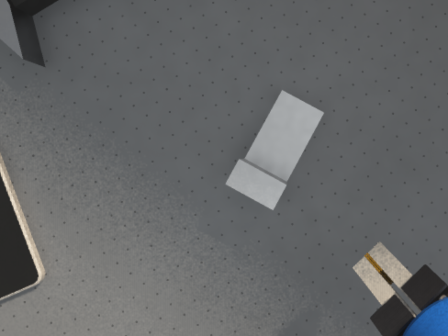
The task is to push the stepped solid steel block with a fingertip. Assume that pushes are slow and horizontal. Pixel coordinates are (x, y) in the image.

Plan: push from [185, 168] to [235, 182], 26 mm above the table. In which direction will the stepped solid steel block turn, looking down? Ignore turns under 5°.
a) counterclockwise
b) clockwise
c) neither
a
